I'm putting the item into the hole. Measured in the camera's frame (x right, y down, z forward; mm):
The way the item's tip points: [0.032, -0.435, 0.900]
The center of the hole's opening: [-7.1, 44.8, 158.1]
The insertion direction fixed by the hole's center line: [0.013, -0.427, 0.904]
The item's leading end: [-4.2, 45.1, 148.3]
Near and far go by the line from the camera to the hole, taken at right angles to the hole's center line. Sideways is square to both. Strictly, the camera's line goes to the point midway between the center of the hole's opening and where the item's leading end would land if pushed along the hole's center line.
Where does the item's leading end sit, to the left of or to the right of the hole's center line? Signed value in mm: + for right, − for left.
2.8

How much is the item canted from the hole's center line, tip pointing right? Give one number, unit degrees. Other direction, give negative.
1.1

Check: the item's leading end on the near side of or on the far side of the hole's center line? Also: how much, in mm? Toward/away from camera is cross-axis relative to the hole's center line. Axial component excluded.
Near side, 4.0 mm

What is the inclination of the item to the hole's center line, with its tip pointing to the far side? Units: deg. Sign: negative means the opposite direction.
-0.6
